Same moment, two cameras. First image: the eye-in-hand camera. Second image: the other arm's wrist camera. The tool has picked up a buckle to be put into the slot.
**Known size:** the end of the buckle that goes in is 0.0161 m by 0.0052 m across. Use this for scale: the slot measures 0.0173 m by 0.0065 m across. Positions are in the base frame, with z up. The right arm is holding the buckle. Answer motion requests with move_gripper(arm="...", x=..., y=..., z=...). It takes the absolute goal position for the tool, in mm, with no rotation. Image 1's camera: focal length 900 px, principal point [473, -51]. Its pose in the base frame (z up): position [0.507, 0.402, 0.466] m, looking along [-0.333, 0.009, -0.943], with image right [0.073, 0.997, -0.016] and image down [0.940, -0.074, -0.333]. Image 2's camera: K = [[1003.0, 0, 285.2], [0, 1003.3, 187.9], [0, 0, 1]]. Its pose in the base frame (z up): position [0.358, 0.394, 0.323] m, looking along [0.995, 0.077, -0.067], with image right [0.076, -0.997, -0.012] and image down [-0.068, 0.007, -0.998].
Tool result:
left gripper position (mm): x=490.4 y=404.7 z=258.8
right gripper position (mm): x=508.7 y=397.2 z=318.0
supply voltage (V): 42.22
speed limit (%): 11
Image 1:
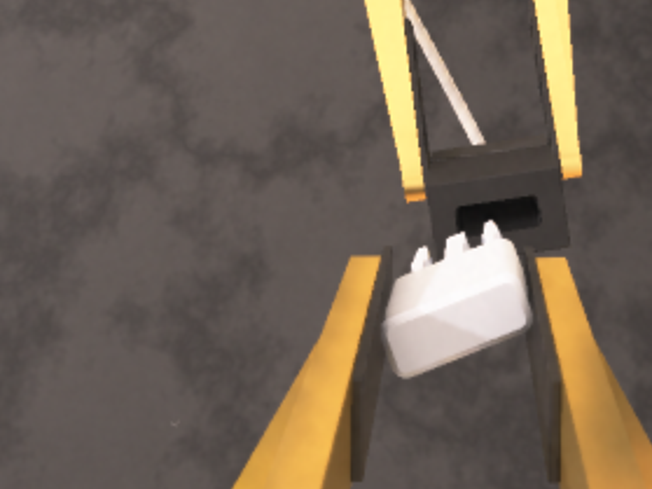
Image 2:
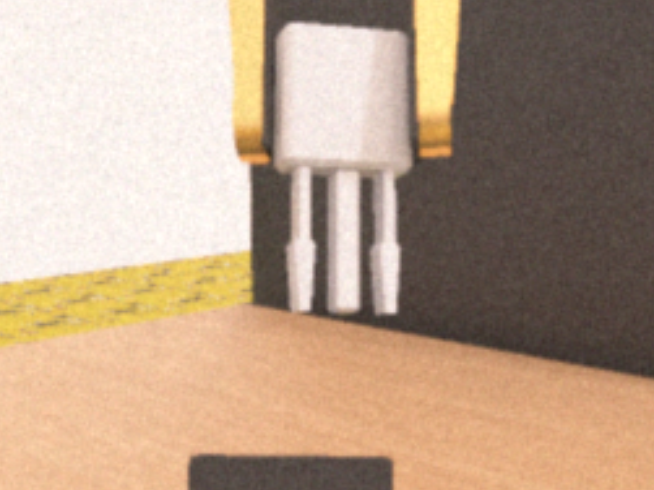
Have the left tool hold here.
move_gripper(arm="left", x=490.4, y=404.7, z=258.8)
